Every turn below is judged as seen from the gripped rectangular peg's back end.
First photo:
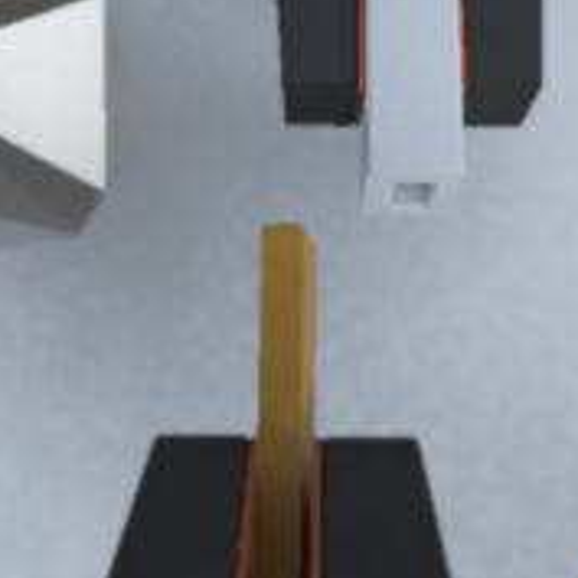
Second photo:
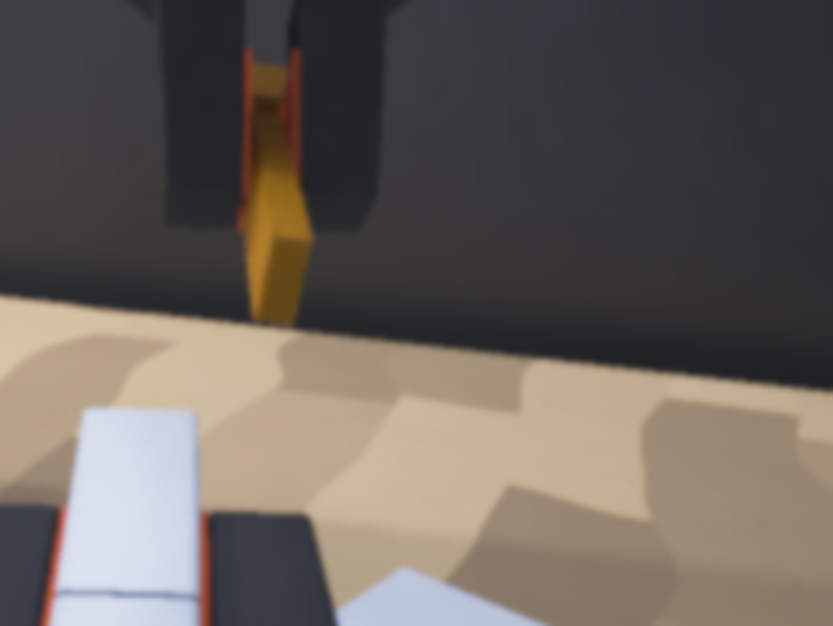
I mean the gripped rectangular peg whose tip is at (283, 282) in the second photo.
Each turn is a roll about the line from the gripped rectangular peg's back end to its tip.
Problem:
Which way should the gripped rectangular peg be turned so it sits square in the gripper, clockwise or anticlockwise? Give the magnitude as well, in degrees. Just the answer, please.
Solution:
Clockwise, 7.4°
